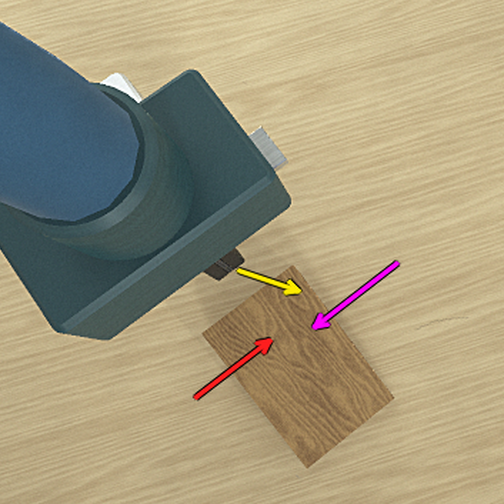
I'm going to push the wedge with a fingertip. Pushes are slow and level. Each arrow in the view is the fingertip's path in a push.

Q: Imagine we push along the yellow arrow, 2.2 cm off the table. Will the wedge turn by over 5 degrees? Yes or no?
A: Yes
